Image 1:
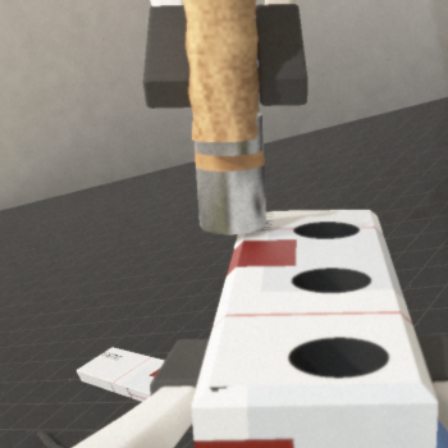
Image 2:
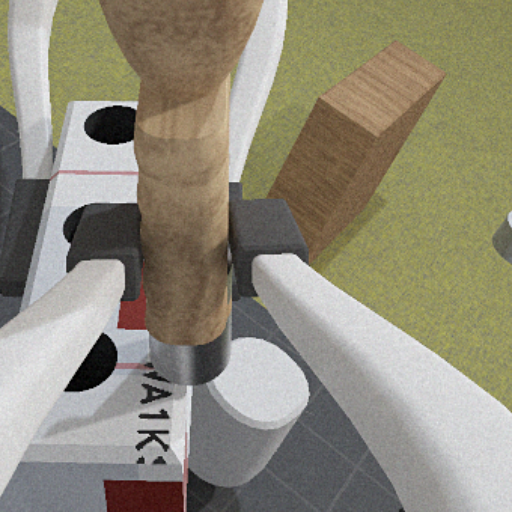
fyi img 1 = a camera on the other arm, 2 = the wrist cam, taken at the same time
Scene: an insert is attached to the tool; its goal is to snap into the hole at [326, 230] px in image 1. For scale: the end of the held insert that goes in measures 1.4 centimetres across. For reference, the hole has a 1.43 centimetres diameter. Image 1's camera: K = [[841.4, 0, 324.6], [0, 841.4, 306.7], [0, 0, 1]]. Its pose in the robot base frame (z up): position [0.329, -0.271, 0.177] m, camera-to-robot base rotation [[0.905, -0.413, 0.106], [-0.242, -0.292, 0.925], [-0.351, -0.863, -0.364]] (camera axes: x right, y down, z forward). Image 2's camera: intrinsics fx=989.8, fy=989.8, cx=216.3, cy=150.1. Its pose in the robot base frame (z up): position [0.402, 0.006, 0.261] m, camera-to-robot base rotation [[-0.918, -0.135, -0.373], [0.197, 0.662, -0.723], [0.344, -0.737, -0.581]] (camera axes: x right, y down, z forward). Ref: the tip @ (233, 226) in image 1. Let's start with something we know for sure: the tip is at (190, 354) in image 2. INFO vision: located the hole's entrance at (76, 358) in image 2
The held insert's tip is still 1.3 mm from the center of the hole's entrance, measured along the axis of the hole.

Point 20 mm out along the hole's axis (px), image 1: (325, 135)
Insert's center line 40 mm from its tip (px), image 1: (223, 27)
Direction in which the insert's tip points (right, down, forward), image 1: [0.01, 0.94, 0.35]
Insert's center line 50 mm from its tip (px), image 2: (185, 127)
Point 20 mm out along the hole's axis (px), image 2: (65, 279)
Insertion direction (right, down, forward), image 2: [0.00, 0.77, 0.64]
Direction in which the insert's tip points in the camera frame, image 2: [0.00, 0.77, 0.64]
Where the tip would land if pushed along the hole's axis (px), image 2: (190, 359)
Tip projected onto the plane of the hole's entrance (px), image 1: (233, 232)
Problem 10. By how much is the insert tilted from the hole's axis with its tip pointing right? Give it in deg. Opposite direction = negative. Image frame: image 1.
0
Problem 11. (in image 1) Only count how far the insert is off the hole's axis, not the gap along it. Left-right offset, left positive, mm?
19.9 mm
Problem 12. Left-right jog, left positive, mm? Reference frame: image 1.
-19.9 mm
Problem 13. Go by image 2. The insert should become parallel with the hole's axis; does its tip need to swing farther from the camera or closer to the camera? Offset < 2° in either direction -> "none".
none
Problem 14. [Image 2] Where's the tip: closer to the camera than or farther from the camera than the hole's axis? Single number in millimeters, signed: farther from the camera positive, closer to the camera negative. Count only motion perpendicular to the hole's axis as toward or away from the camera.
-2.7
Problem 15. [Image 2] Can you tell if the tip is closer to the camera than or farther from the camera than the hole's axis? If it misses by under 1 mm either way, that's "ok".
Closer
